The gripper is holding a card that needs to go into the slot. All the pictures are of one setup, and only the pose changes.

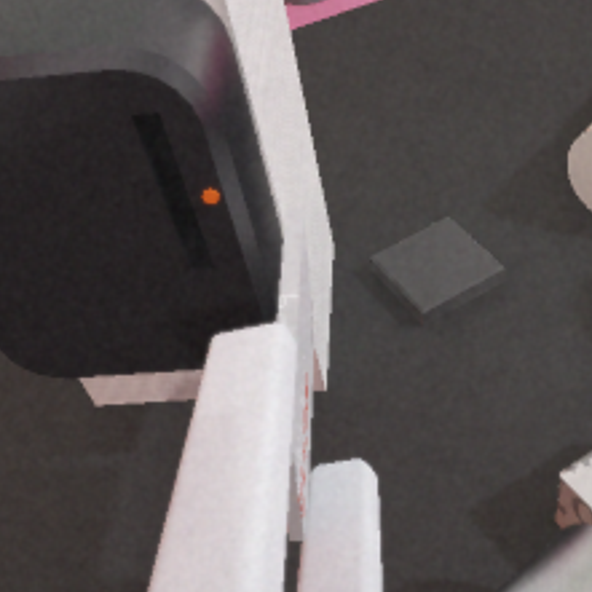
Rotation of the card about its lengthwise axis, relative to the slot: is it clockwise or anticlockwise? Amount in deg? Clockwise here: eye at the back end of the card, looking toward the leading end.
clockwise, 6 degrees

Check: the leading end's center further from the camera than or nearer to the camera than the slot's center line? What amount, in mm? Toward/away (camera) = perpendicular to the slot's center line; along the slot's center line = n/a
further, 4.7 mm

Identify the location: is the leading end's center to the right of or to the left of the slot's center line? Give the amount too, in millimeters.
right, 17.1 mm

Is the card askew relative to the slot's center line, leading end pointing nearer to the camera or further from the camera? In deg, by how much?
0 degrees
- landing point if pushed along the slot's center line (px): (303, 247)

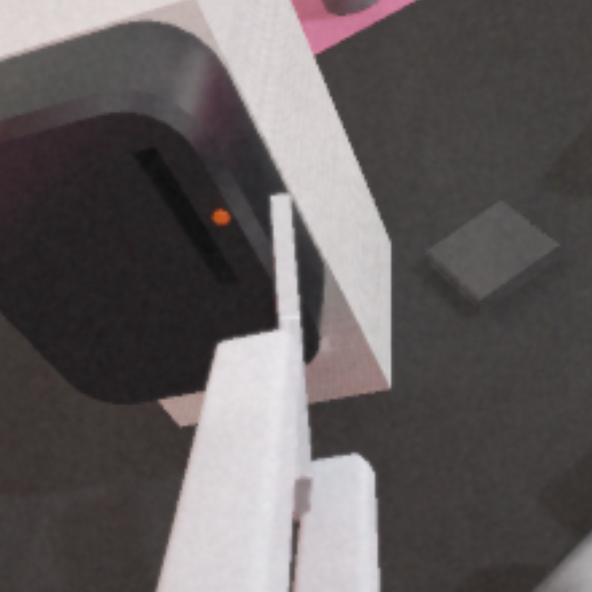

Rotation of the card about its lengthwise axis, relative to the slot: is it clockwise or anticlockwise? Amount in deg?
clockwise, 21 degrees

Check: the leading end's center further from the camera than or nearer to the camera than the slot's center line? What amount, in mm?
nearer, 7.7 mm

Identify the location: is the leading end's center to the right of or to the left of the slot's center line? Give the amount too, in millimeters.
right, 11.8 mm

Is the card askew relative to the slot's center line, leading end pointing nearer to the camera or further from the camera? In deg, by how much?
nearer, 17 degrees
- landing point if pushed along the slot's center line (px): (287, 197)

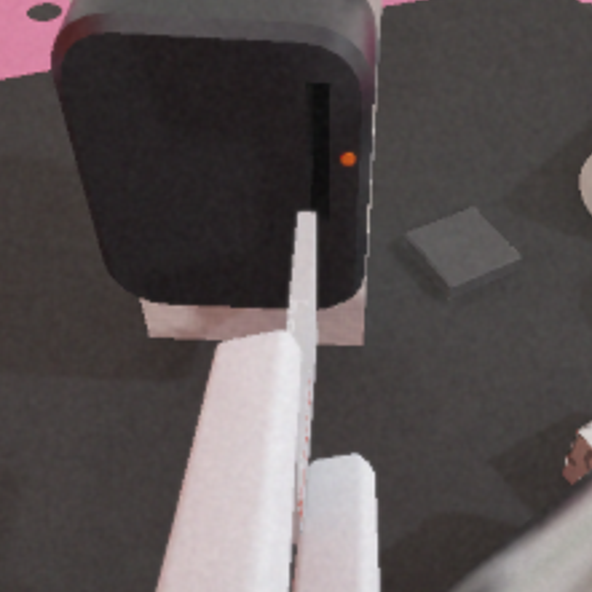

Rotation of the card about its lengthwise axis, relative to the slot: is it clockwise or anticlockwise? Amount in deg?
0 degrees

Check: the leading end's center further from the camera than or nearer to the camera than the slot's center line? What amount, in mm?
nearer, 0.4 mm

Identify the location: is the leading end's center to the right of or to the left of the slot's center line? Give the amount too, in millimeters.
right, 0.1 mm

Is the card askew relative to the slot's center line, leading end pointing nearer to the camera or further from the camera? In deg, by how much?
0 degrees
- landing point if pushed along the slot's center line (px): (319, 154)

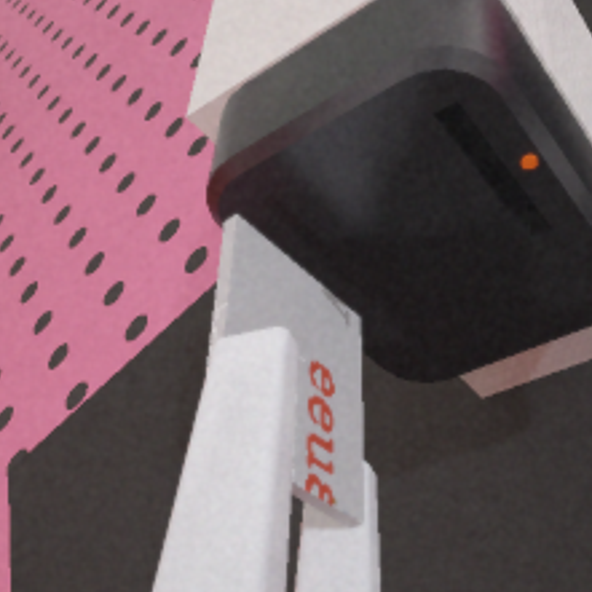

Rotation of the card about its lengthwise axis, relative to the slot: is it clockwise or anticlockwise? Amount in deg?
anticlockwise, 2 degrees

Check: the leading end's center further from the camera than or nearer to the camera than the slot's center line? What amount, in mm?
further, 8.6 mm

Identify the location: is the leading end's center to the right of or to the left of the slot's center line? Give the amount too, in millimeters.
left, 25.6 mm

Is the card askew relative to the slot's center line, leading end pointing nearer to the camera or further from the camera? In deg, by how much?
further, 2 degrees
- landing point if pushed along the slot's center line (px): (301, 223)

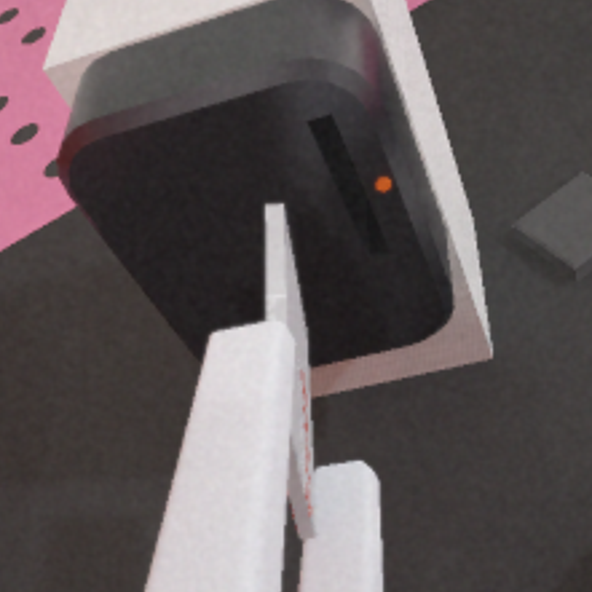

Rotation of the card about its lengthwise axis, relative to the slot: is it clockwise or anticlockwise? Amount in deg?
clockwise, 14 degrees

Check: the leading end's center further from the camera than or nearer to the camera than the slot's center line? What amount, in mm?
further, 3.3 mm

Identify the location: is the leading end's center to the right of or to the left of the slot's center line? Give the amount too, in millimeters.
left, 8.3 mm

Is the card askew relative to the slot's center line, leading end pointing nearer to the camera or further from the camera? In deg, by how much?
0 degrees
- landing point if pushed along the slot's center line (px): (290, 208)

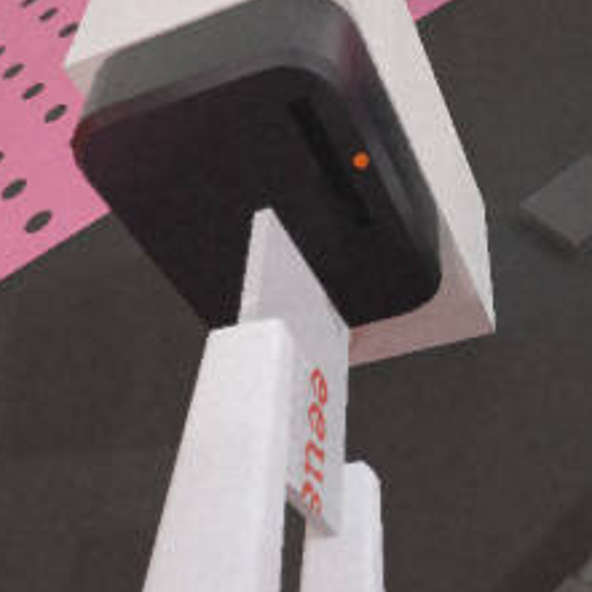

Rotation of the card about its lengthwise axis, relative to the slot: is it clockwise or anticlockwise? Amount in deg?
0 degrees

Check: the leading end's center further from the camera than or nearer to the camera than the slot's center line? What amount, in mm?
nearer, 2.0 mm

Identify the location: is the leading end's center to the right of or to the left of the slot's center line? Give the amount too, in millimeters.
left, 2.6 mm

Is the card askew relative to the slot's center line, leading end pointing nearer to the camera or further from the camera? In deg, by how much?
0 degrees
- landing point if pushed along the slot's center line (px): (316, 155)

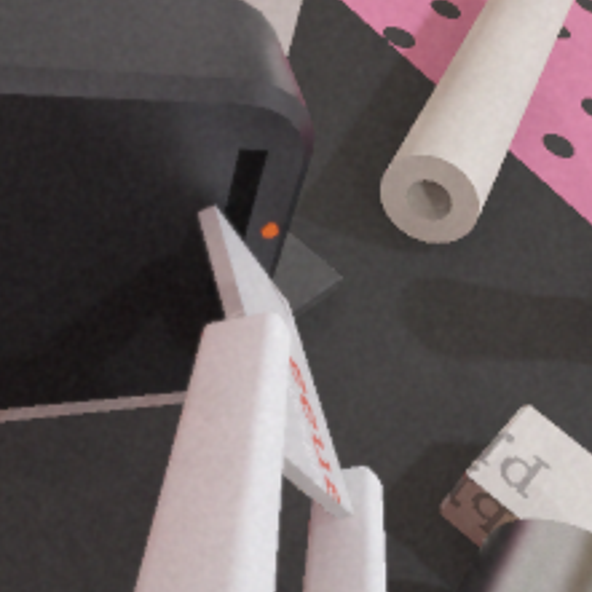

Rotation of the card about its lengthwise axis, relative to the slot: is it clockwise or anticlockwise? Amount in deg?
anticlockwise, 35 degrees

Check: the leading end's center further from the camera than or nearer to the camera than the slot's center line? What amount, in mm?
further, 5.0 mm

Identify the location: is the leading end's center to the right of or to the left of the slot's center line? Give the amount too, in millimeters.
right, 0.4 mm

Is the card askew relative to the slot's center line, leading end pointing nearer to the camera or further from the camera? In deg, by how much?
nearer, 3 degrees
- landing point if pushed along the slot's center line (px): (245, 254)

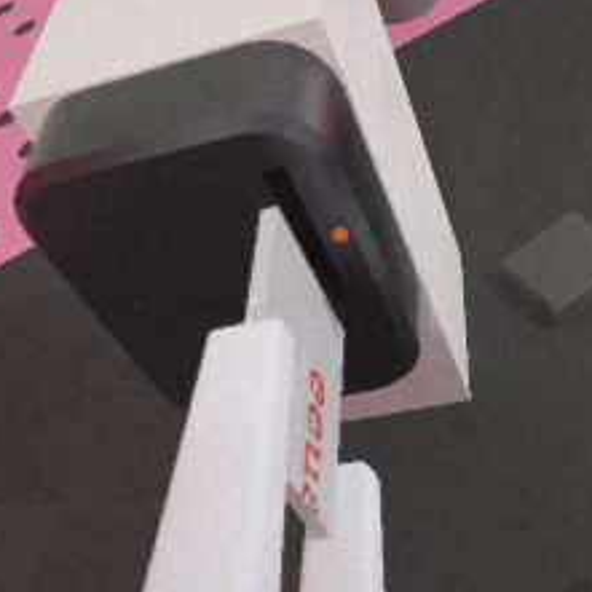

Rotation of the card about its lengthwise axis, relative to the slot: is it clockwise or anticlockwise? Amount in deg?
0 degrees

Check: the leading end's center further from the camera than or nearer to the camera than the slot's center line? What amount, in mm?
0.0 mm

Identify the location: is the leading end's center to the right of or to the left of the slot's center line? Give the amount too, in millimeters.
0.0 mm

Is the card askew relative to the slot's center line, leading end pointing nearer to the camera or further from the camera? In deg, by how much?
0 degrees
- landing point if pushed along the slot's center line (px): (308, 241)
